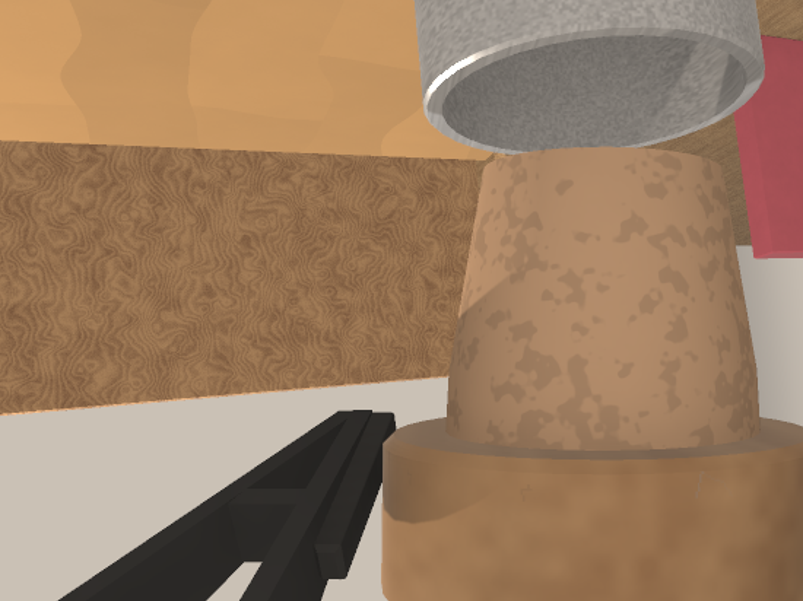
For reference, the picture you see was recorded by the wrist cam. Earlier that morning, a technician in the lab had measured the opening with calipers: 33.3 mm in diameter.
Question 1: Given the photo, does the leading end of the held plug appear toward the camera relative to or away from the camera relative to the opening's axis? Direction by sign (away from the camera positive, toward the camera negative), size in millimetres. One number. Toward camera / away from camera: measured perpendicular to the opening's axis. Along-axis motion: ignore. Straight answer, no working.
0.2
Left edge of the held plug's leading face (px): [485, 173]
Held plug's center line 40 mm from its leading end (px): [603, 543]
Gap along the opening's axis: 7.8 mm
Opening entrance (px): [595, 104]
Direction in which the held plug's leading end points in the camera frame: [0.00, -1.00, 0.05]
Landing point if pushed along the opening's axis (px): [595, 104]
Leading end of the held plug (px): [603, 173]
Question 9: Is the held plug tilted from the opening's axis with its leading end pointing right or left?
Right
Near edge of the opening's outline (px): [587, 38]
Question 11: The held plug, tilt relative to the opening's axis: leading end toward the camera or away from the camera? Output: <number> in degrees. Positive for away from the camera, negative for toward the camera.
-5
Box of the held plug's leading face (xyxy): [483, 147, 722, 192]
